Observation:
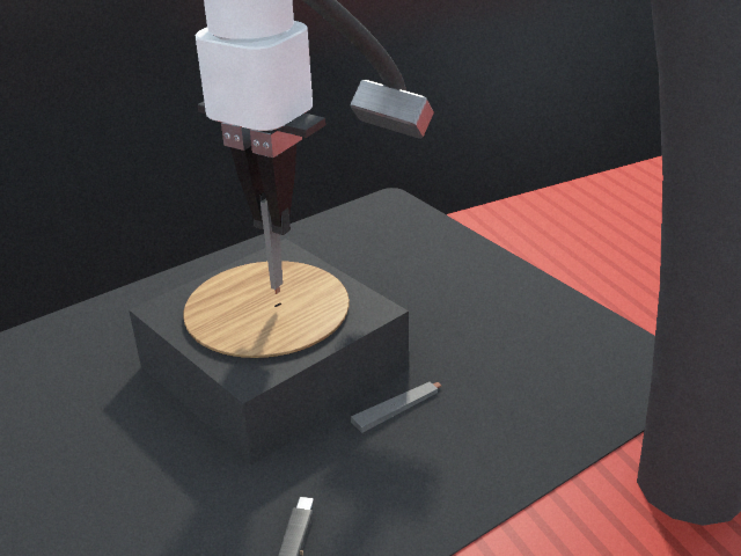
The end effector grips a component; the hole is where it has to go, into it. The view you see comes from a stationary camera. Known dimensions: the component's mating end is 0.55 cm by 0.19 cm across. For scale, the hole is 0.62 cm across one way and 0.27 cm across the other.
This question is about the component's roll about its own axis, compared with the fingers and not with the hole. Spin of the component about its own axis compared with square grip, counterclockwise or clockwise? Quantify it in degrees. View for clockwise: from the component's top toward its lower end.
Hard to tell from this view: somewhere between 7.0 degrees clockwise and 58.0 degrees counterclockwise. I'd look again from closer, or from another side.
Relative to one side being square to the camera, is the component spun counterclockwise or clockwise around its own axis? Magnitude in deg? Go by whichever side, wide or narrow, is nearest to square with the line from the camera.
Hard to tell from this view: somewhere between 91.0 degrees clockwise and 26.0 degrees clockwise. A closer look or another angle would help.
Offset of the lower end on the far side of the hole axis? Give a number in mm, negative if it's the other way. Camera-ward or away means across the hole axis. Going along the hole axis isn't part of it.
-1.0
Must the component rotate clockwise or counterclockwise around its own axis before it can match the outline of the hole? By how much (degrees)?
Unclear from this view: somewhere between 60.0 degrees clockwise and 5.0 degrees counterclockwise. I'd look again from closer, or from another side.
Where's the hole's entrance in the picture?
[278, 305]
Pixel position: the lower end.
[277, 292]
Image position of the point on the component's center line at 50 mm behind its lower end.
[272, 231]
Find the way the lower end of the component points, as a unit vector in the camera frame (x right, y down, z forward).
[0.03, 0.87, 0.49]
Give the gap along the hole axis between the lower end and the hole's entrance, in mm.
11.7 mm
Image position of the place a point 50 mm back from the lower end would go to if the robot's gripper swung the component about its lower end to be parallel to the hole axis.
[271, 233]
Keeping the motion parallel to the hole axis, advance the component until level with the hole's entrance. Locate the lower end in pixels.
[279, 305]
